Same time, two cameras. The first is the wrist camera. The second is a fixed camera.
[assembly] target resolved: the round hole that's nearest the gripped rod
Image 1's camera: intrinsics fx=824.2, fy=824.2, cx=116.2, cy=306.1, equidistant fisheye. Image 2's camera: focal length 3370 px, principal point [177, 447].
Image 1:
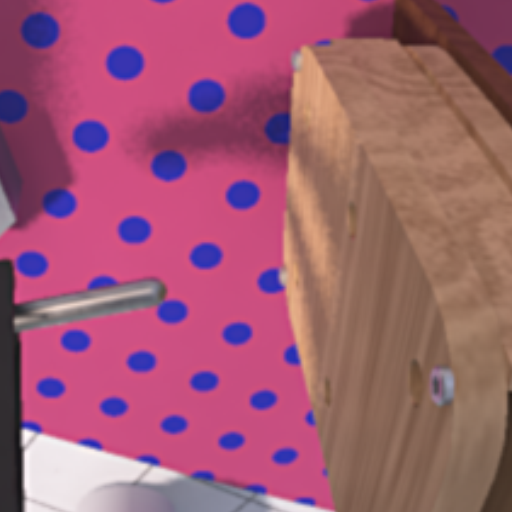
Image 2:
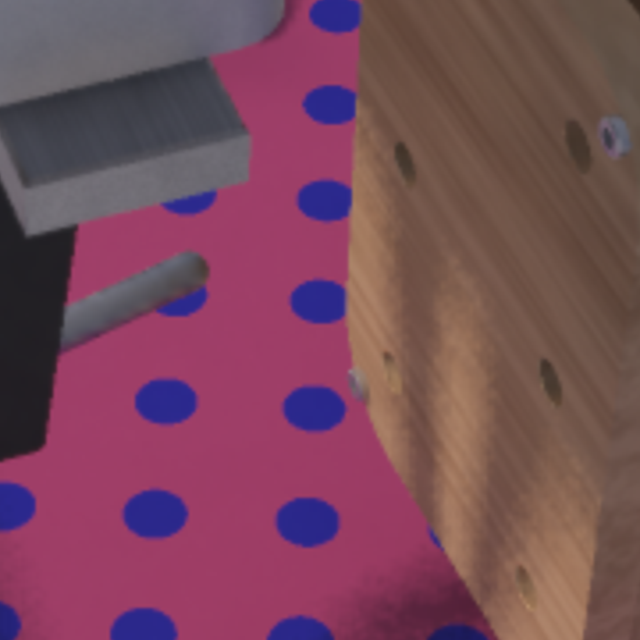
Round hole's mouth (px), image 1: [351, 219]
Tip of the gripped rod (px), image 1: [166, 289]
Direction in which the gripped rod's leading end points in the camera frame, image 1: [0.97, -0.18, -0.15]
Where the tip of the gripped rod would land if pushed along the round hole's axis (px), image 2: [440, 192]
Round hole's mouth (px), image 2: [404, 165]
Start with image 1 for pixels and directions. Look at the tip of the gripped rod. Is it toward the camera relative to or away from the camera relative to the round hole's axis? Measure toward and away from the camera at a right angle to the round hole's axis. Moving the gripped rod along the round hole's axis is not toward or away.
Away
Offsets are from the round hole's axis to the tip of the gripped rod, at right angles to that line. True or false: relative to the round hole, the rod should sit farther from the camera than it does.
False
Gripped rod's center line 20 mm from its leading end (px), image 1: [35, 314]
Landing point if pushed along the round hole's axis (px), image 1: [350, 280]
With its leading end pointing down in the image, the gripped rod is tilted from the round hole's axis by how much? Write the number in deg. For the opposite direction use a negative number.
-8
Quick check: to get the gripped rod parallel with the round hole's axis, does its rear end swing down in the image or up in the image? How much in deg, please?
Up, 8°
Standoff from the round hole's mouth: 28 mm
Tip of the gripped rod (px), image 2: [205, 263]
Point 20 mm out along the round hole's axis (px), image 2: [238, 214]
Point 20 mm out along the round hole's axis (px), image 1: [216, 224]
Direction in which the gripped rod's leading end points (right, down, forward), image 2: [0.84, -0.41, 0.36]
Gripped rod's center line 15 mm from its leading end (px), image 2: [86, 320]
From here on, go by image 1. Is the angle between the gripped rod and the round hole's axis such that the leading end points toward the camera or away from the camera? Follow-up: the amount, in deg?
Toward, 6°
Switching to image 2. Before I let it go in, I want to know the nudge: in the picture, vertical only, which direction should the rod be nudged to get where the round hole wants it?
Up
